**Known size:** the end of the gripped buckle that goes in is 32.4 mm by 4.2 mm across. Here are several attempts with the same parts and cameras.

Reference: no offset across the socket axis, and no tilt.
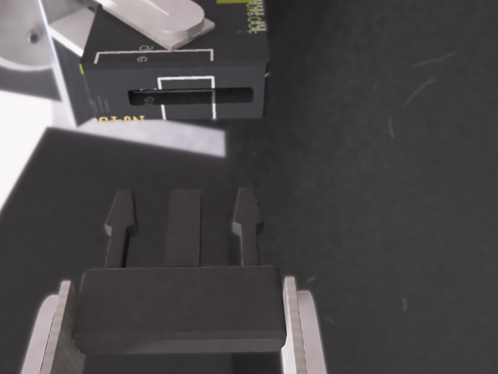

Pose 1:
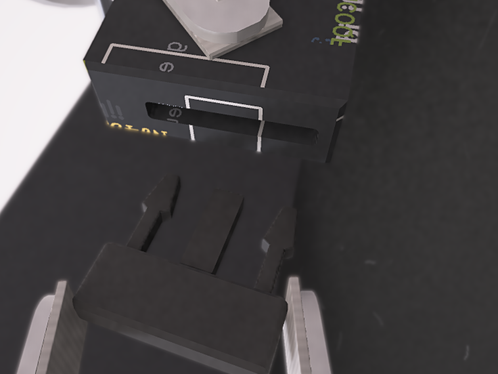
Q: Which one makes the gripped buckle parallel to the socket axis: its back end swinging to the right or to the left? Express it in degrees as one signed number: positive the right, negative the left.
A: +7
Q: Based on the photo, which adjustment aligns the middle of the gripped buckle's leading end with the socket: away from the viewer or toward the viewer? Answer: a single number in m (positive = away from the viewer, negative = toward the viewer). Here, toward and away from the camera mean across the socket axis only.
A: -0.015
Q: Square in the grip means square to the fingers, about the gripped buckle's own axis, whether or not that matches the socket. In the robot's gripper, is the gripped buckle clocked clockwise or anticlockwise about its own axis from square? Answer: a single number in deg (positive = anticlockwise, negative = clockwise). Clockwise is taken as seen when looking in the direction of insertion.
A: -1
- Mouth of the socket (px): [229, 123]

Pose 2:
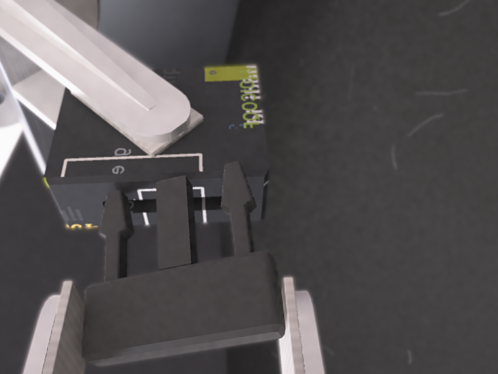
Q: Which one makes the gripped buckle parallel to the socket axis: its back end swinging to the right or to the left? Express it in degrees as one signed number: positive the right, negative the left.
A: -4
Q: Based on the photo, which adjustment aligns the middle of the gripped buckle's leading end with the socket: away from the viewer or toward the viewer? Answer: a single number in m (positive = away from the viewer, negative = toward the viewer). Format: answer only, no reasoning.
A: +0.010
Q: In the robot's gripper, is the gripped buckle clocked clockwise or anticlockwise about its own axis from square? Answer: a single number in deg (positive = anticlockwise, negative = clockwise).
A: +15
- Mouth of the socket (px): [177, 204]

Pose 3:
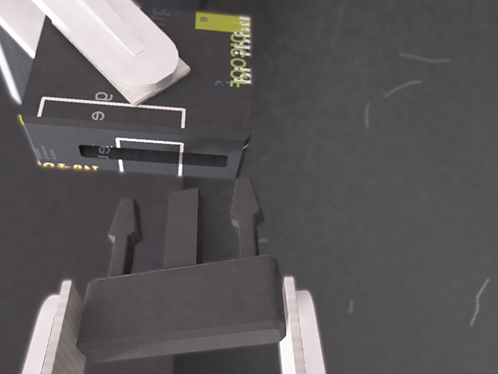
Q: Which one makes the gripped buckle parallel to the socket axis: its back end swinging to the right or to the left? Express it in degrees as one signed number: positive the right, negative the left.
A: 0
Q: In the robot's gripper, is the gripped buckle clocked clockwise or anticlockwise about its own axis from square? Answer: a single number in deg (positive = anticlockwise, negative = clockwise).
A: +13
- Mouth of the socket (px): [154, 156]

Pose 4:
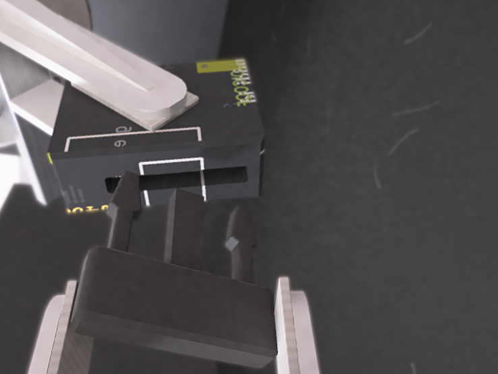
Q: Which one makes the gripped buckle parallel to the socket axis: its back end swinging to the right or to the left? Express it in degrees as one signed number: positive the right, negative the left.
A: +5
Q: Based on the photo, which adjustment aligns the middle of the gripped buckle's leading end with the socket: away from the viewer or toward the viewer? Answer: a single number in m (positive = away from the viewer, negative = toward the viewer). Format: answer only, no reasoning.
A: +0.002
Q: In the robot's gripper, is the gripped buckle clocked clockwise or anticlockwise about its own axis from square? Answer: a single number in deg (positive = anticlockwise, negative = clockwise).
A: -26
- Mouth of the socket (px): [177, 179]

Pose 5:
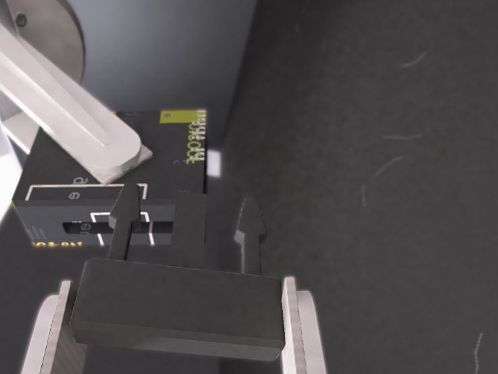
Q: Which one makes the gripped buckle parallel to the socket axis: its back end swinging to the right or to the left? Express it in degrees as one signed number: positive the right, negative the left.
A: +2
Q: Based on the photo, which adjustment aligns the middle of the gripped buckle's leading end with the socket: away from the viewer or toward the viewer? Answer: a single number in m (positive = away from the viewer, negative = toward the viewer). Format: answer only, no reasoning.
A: +0.023
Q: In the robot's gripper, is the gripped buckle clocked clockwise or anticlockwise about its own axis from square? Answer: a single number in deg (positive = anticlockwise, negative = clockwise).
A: -10
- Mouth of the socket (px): [126, 227]

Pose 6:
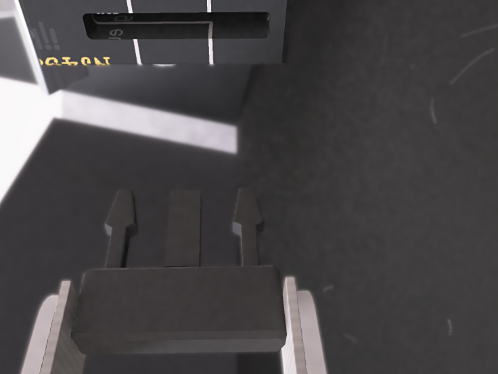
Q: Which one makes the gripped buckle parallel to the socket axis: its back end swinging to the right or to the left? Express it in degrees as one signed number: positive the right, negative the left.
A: -2
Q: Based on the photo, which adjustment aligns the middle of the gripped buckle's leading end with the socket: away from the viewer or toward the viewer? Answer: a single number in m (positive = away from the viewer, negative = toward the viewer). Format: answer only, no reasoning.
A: -0.033
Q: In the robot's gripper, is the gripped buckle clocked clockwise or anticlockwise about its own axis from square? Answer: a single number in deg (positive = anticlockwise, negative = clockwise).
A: 0
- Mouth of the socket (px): [176, 26]

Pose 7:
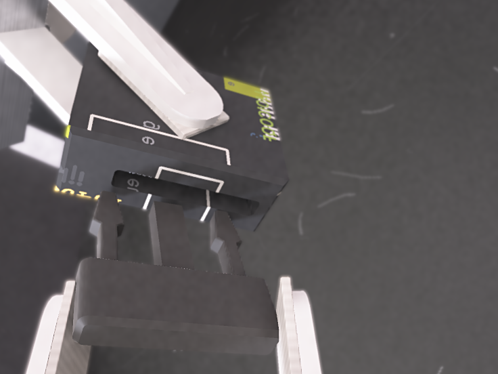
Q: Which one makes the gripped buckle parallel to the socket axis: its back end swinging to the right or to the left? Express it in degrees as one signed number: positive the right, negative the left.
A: -7
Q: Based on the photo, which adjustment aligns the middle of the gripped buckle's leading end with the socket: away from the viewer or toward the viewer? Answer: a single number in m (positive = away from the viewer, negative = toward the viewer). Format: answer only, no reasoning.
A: -0.003
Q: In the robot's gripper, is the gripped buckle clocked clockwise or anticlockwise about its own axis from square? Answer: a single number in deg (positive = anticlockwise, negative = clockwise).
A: -23
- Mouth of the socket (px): [188, 194]
